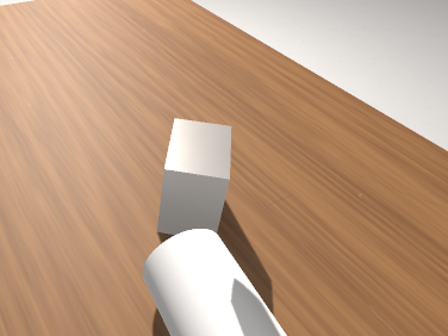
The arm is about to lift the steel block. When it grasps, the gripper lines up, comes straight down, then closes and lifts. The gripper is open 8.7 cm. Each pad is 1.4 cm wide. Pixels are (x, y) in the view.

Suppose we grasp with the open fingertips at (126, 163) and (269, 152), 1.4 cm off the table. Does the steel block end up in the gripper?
No
